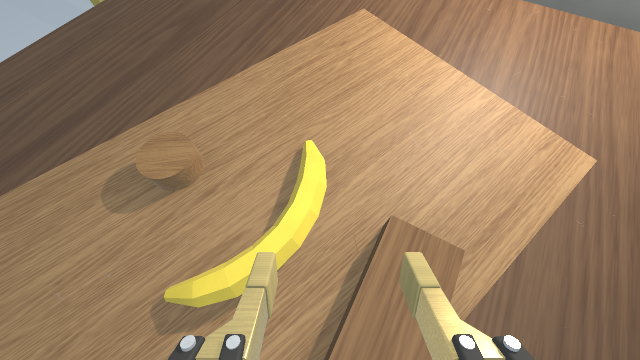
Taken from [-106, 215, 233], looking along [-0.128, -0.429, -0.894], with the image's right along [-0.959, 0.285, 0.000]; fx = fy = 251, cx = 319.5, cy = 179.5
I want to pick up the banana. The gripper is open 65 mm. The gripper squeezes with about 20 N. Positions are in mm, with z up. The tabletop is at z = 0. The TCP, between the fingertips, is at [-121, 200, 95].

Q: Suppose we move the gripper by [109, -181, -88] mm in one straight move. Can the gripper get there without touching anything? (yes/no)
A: no

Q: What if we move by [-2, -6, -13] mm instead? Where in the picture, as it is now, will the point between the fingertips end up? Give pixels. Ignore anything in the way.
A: [337, 259]

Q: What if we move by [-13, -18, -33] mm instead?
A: [345, 241]

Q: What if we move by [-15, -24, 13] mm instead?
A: [352, 210]
